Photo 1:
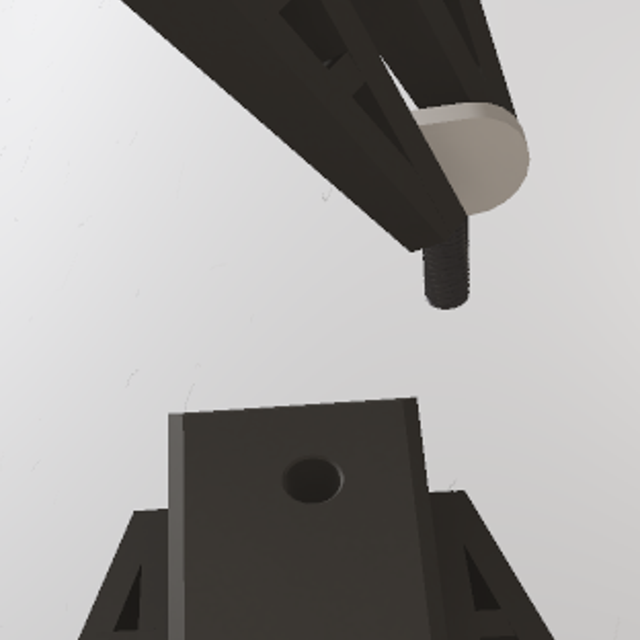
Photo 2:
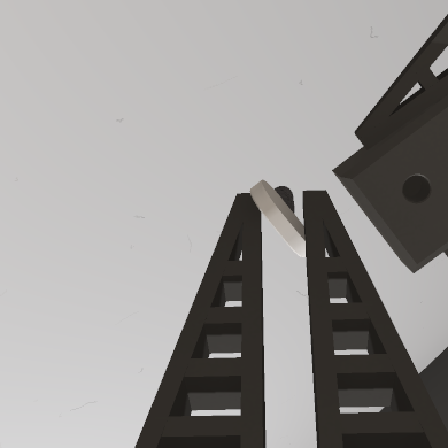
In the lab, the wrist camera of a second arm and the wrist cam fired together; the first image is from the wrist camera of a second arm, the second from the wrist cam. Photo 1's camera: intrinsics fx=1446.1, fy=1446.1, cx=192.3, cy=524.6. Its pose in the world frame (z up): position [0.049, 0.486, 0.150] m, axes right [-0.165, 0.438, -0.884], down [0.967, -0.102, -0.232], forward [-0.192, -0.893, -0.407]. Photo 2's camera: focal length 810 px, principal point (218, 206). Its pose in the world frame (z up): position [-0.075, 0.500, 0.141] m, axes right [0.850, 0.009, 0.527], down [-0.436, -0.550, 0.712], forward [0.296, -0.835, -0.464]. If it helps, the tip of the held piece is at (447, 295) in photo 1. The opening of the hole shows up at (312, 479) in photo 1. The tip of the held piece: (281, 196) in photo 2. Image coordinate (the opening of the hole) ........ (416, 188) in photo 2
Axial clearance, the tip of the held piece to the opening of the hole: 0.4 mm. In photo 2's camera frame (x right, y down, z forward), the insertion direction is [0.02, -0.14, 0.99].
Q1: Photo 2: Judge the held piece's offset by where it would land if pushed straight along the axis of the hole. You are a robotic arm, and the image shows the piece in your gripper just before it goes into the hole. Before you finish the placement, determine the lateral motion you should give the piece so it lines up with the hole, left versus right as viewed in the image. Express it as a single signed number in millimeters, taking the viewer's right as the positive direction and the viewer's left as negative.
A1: +28.7 mm
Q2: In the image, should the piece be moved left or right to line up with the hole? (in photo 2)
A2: Right
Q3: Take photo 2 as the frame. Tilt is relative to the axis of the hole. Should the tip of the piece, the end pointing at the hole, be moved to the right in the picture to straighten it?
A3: No
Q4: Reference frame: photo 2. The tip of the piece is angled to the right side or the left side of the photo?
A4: It is angled to the right side.
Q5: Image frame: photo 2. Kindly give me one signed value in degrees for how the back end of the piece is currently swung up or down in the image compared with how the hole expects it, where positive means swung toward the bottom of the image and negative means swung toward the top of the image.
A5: +6°
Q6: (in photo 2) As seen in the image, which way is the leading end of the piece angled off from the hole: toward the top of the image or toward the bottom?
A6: top
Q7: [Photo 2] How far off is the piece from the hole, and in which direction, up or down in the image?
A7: 1.7 mm down
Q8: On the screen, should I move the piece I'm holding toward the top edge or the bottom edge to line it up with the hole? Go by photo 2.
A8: top
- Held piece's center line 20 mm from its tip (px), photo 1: (442, 144)
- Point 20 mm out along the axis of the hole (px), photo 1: (306, 350)
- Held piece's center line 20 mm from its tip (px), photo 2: (282, 221)
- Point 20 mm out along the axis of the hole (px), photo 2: (440, 201)
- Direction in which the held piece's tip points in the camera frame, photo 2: [0.07, -0.25, 0.97]
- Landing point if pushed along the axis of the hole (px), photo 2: (281, 196)
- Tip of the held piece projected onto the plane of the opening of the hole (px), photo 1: (446, 298)
